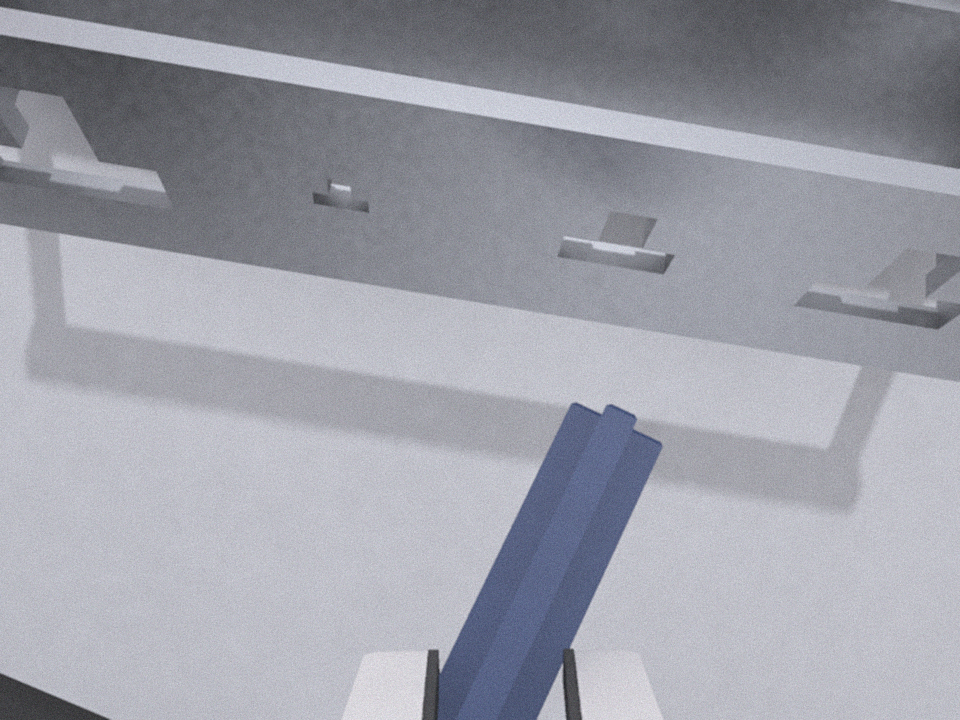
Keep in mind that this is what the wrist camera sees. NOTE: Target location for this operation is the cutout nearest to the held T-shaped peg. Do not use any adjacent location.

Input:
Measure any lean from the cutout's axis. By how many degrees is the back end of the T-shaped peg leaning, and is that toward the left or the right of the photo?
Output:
19°, toward the left.
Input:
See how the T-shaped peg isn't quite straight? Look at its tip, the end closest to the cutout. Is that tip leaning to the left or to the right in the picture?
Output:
Right
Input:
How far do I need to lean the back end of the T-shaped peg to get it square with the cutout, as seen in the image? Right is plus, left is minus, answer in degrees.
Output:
19°
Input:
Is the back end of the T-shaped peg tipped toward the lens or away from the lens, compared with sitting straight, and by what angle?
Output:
Away from the lens, 6°
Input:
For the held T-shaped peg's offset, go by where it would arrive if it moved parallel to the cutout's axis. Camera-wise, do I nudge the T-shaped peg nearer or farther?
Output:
nearer
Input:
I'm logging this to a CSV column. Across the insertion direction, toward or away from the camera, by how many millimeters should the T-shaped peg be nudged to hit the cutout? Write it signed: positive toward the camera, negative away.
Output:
4.7
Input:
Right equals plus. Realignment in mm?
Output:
-1.7 mm
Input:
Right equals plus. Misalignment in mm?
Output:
1.7 mm
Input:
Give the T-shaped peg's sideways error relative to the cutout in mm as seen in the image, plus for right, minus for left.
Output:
+1.7 mm
